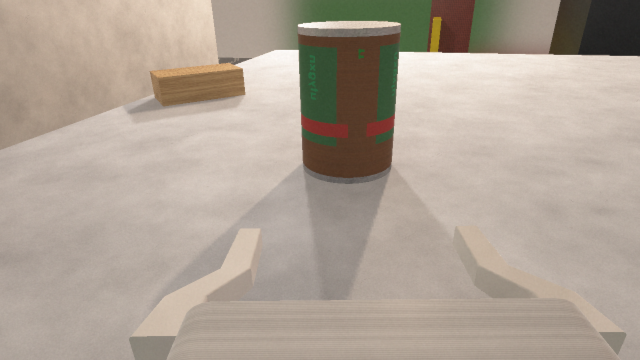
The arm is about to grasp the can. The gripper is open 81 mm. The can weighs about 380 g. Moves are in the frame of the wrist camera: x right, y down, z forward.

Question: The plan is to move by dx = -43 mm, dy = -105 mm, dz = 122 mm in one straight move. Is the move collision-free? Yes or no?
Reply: No
